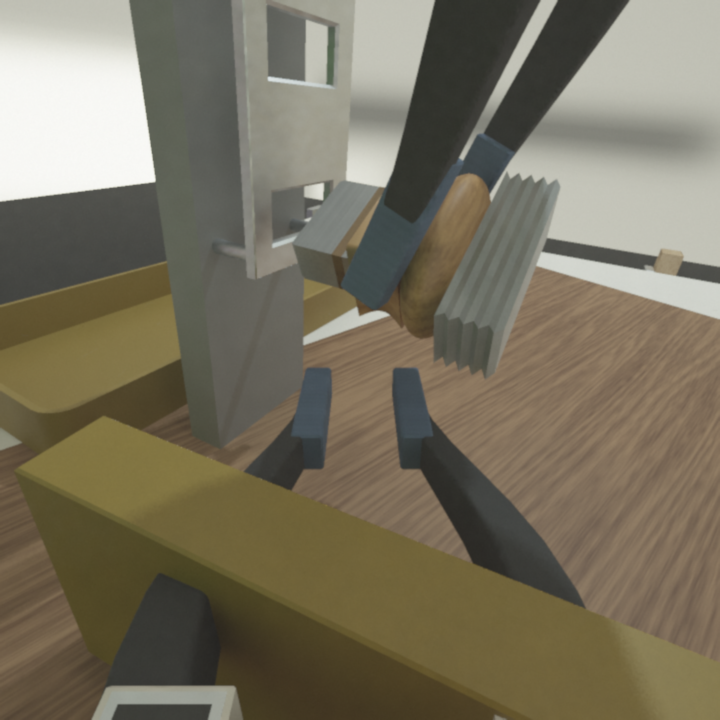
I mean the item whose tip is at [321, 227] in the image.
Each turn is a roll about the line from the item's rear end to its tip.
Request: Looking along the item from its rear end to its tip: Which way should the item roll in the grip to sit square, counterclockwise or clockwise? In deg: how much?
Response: clockwise, 28 degrees
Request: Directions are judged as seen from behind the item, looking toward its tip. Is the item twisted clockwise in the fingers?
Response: no
